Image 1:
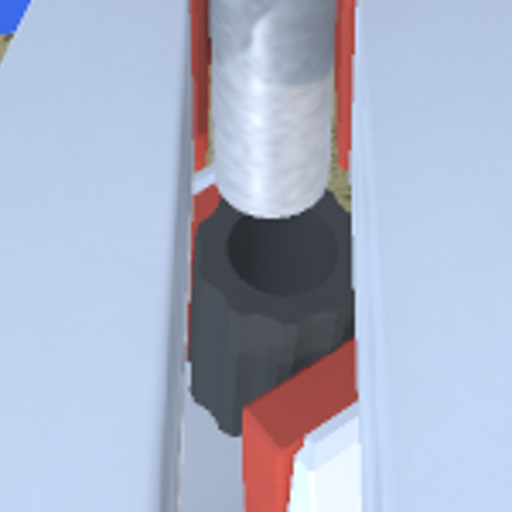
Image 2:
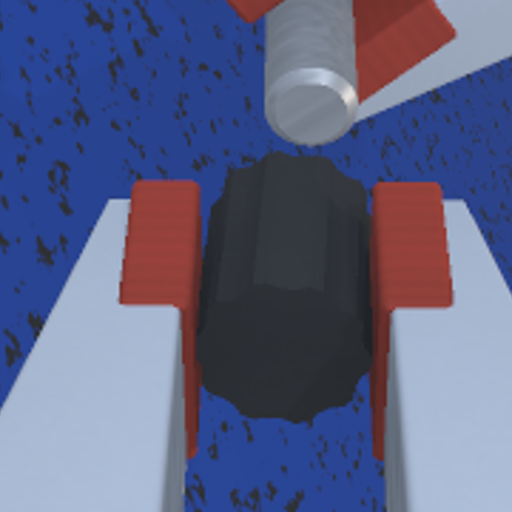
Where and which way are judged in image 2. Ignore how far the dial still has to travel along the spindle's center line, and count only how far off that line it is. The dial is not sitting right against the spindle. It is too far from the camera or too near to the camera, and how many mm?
Too far from the camera, by 2.4 mm.
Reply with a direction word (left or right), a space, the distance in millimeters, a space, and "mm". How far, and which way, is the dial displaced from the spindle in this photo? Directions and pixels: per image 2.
left 1.8 mm
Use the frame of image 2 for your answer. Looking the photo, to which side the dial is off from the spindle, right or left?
Left
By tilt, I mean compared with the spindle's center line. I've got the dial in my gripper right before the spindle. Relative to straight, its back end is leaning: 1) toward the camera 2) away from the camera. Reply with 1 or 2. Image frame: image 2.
1
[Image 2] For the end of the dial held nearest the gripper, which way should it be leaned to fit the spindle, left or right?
right
